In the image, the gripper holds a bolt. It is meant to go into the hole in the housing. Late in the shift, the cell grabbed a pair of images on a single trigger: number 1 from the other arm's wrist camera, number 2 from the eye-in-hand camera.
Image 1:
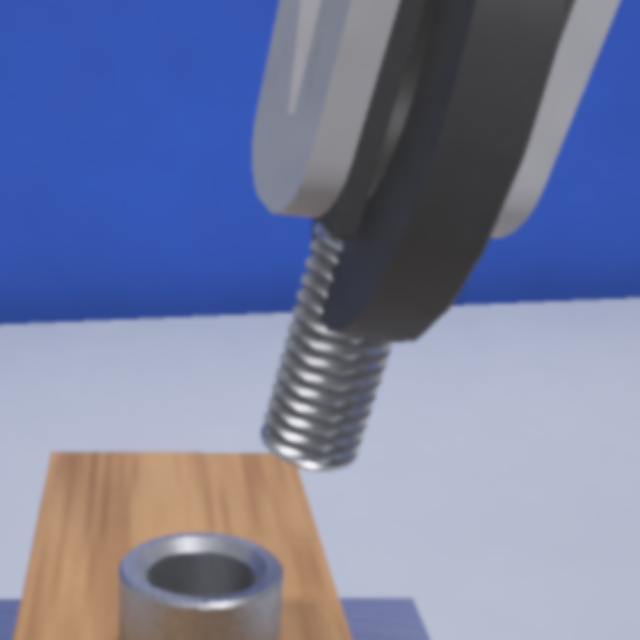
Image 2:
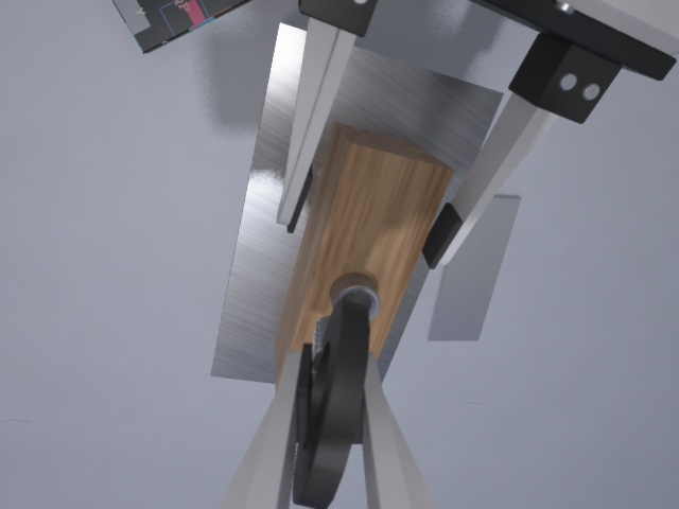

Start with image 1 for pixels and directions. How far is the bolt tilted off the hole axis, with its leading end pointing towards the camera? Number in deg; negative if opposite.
-9

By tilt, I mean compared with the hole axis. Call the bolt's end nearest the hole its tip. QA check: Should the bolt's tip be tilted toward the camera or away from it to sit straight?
The tip should be tilted 9° toward the camera.

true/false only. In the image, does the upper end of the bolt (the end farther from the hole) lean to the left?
false

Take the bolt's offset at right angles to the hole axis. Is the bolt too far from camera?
Yes

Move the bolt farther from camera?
No

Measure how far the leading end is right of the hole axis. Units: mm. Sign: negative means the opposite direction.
+9.9

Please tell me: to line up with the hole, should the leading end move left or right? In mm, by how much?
left, 9.9 mm
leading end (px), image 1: (307, 446)
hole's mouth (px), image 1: (201, 565)
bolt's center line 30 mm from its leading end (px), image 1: (398, 143)
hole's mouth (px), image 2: (357, 307)
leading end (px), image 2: (330, 329)
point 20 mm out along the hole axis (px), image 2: (368, 344)
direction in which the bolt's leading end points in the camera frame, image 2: [0.01, -0.25, 0.97]
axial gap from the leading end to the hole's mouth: 11.7 mm
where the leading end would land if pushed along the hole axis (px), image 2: (326, 308)
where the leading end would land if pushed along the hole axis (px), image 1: (300, 554)
